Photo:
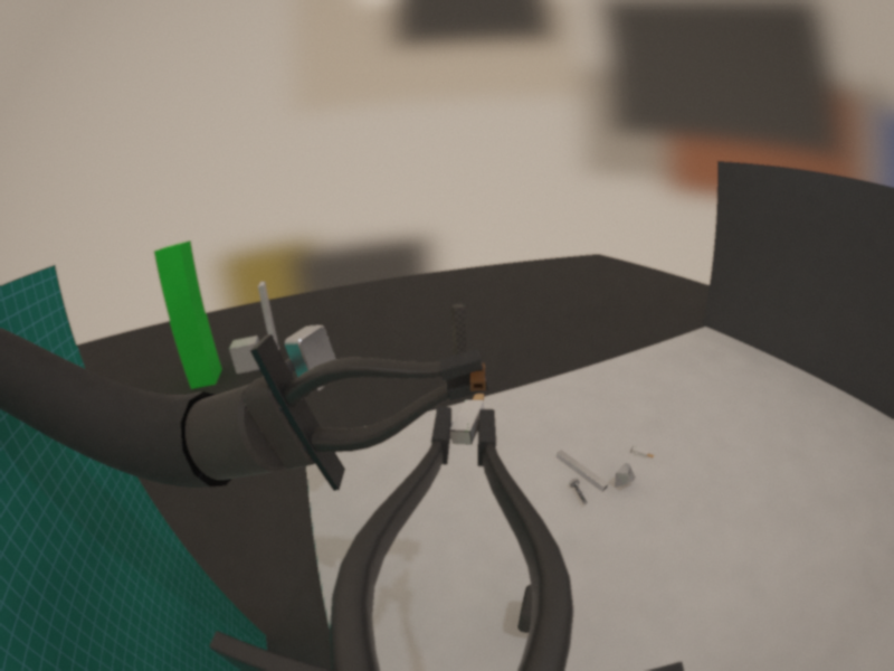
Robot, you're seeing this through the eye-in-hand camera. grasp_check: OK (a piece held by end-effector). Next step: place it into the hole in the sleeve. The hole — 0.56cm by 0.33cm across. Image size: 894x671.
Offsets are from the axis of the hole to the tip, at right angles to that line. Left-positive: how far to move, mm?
1 mm

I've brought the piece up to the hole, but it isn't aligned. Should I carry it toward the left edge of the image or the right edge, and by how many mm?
The left edge, 1 mm

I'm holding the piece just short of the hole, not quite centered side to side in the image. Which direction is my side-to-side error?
Rightward.

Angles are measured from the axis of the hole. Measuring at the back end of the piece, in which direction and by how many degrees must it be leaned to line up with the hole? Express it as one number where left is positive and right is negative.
-14.5°

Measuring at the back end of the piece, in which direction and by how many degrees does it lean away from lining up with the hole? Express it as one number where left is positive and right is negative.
+14.5°
